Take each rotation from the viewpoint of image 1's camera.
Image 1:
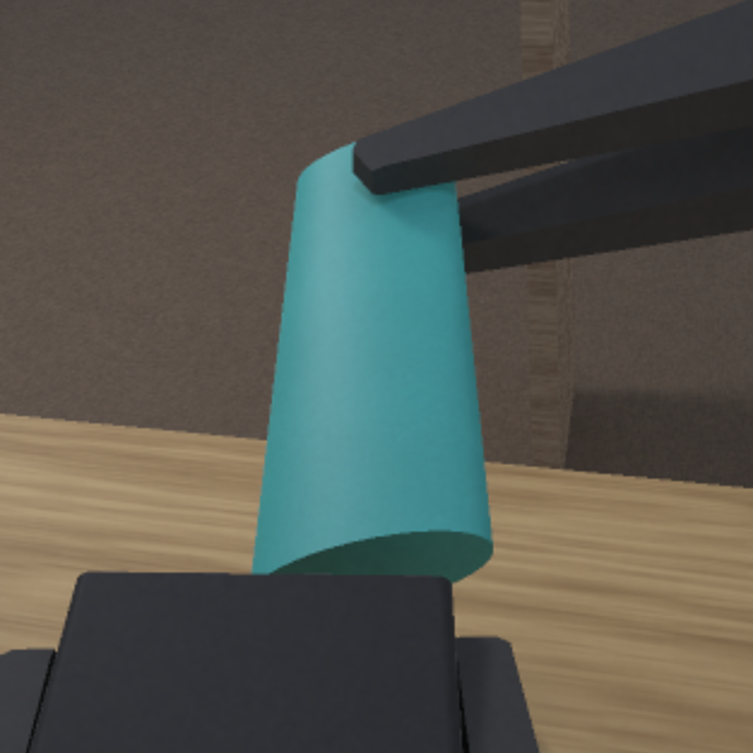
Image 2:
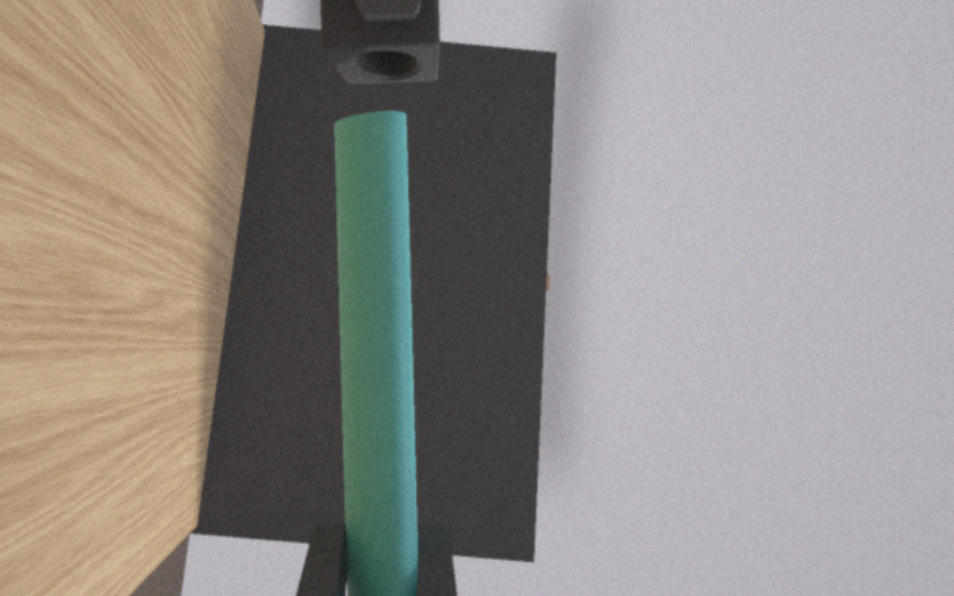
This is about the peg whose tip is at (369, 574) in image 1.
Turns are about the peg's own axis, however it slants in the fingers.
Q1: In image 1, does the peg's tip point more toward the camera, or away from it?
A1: Toward
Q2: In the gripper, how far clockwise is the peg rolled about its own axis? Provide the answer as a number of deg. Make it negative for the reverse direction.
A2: -19
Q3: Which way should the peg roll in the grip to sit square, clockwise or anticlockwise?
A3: Clockwise
